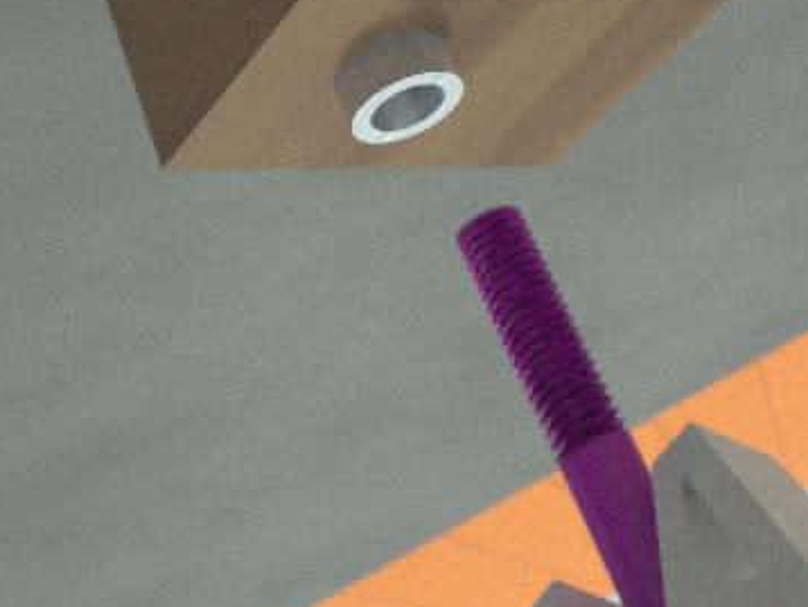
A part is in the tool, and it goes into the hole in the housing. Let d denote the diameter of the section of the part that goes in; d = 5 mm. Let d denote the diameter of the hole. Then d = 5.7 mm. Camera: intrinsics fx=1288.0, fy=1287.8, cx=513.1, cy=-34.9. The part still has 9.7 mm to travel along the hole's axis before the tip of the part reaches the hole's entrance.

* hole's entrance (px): [408, 108]
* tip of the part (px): [487, 224]
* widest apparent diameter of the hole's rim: 80 px
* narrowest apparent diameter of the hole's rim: 37 px
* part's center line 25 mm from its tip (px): [662, 592]
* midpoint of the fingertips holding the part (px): [643, 540]
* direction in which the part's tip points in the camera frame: [-0.42, -0.75, 0.51]
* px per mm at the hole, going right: 14.3
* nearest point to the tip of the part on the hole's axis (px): [462, 226]
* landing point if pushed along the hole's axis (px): [432, 108]
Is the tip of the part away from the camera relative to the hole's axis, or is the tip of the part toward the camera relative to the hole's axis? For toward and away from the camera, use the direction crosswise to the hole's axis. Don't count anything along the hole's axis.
away
